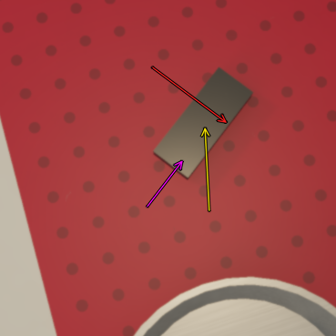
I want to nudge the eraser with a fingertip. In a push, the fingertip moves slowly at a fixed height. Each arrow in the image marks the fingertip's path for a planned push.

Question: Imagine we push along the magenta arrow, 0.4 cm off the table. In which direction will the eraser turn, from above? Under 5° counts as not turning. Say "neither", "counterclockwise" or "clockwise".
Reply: neither
